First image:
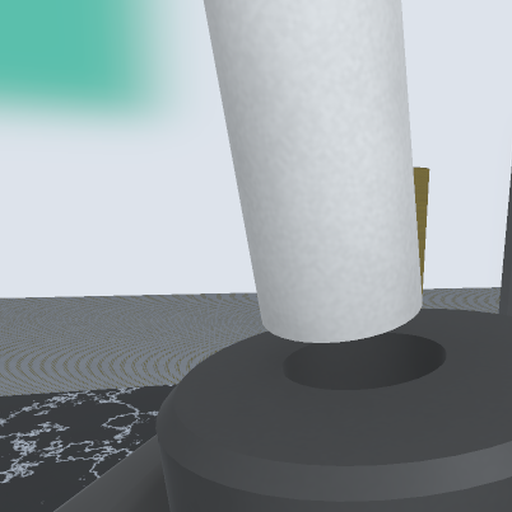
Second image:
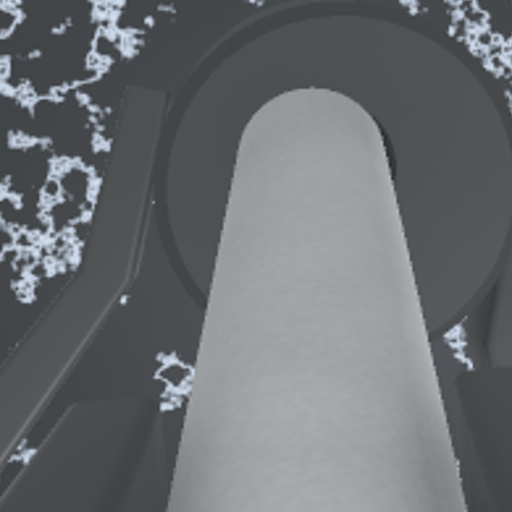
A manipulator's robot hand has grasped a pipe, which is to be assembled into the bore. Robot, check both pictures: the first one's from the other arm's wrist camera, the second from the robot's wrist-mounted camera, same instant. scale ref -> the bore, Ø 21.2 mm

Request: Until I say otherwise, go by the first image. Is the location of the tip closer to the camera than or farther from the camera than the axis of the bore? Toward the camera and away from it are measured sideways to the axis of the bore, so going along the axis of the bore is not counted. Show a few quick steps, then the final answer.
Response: Tip at (343, 307), bore at (365, 357)
Gap along the axis ≈ 6.5 mm
Pushed straight in, it lands at (347, 354)
Its miss has a component of 5.4 px farther from the camera
Scale that way ≈ 2.53 px/mm
Offset = 5.4 / 2.53 = 2.1 mm
=> Farther
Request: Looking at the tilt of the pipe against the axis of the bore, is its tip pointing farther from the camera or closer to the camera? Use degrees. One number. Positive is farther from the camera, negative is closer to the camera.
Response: 8
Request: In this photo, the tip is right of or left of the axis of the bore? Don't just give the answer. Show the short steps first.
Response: Tip at (343, 307), bore at (365, 357)
Gap along the axis ≈ 6.5 mm
Pushed straight in, it lands at (347, 354)
Its miss has a component of 17.7 px left
Scale that way ≈ 7.71 px/mm
Offset = 17.7 / 7.71 = 2.3 mm
=> Left
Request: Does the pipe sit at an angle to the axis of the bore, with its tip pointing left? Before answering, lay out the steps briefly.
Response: Tip at (343, 307)
30 mm back along its center line: (312, 59)
If it were straight, that would be at (322, 60)
The difference has a component of 9.0 px left
At about 8.92 px/mm, that's 9.0 / 8.92 = 1.0 mm
Its back end leans asin(1.0 / 30) = 2° that way, so its tip points right
=> No
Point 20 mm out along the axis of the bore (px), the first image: (353, 203)
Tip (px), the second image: (311, 159)
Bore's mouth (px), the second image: (323, 169)
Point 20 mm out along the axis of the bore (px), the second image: (333, 191)
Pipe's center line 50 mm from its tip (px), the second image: (313, 288)
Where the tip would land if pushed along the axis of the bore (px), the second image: (309, 153)
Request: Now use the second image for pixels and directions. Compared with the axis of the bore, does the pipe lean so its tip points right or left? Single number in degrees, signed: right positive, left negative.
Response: 3
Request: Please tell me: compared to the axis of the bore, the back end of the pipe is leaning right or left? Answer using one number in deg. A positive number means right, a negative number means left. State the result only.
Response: -3
